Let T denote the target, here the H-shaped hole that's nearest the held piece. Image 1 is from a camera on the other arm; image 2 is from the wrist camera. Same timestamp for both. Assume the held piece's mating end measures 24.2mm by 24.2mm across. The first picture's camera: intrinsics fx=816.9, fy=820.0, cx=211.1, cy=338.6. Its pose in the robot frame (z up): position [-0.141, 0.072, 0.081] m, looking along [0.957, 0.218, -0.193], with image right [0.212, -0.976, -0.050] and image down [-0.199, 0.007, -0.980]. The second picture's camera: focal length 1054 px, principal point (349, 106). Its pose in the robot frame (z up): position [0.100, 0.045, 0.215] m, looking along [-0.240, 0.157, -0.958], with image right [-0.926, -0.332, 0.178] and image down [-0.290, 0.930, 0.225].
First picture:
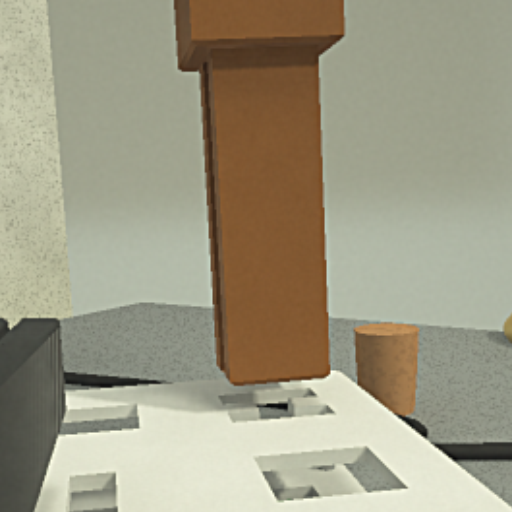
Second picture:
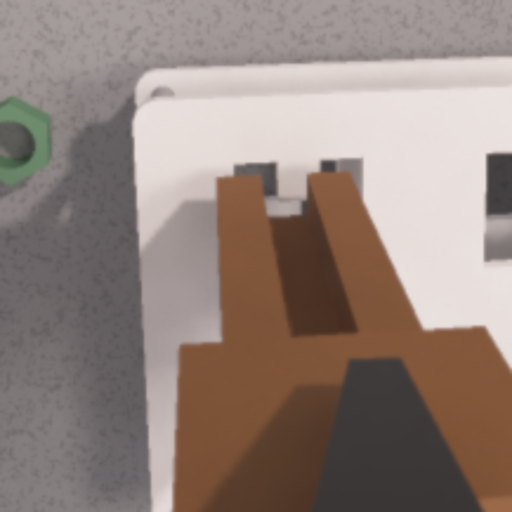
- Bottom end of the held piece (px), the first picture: (270, 373)
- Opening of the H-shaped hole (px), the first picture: (273, 404)
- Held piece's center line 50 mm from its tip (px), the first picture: (260, 170)
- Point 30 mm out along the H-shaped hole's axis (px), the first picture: (269, 283)
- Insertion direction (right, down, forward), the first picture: [0.05, 0.98, 0.19]
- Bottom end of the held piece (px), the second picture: (283, 234)
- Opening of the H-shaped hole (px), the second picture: (299, 222)
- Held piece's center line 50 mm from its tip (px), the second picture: (311, 360)
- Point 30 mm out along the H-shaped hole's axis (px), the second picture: (324, 283)
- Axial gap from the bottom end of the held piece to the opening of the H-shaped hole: 6.8 mm
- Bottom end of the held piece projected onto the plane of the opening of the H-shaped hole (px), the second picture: (279, 222)
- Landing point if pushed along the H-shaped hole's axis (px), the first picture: (271, 400)

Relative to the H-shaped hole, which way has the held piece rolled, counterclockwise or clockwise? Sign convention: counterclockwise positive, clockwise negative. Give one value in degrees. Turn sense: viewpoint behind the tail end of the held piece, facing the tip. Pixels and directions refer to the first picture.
0.0

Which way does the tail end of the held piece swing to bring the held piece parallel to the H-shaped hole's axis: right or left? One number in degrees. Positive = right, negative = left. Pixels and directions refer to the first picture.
0.7

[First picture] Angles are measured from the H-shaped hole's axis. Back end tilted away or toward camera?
away

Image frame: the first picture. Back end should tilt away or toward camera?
toward

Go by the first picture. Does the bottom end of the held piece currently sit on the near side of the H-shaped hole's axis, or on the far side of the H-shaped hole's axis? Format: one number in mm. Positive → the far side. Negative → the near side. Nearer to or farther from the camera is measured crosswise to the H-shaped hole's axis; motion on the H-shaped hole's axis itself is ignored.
3.9

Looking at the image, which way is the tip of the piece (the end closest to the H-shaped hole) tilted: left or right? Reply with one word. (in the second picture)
right

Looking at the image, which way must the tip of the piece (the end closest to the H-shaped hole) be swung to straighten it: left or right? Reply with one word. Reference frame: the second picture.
left
